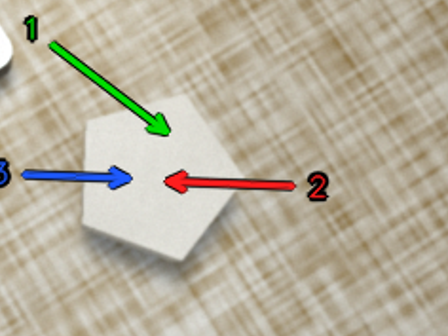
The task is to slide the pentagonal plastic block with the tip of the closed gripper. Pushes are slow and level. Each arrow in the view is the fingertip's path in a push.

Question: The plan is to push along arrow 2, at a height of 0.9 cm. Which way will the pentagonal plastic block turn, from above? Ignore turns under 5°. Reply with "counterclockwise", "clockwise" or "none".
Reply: none
